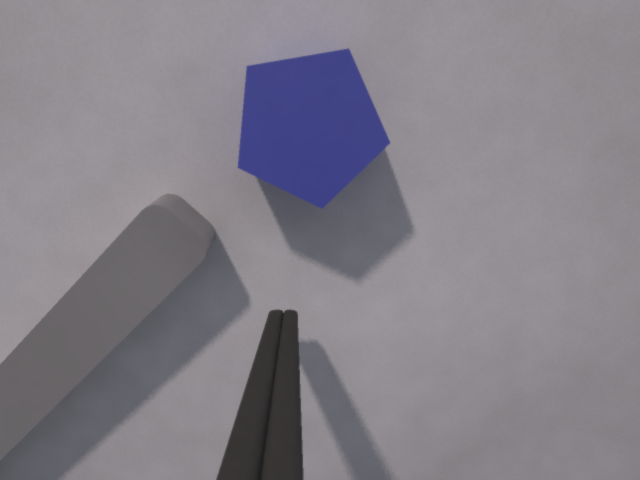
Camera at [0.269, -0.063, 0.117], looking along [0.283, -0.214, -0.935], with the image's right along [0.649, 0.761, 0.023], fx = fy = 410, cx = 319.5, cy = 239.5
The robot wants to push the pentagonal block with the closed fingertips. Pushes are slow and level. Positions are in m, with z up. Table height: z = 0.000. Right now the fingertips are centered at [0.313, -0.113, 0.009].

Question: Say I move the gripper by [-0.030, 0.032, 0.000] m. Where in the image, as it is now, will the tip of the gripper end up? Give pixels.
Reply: [296, 172]

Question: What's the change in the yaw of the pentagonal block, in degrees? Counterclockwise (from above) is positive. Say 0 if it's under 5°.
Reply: 0
